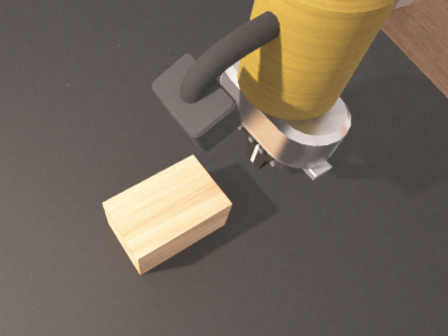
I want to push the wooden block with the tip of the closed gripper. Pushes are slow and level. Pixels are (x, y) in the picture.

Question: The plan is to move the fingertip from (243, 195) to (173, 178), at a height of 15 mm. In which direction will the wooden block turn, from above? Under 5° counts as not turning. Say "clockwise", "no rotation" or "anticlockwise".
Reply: anticlockwise

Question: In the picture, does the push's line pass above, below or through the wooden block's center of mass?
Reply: Above it

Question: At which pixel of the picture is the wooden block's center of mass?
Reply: (167, 214)
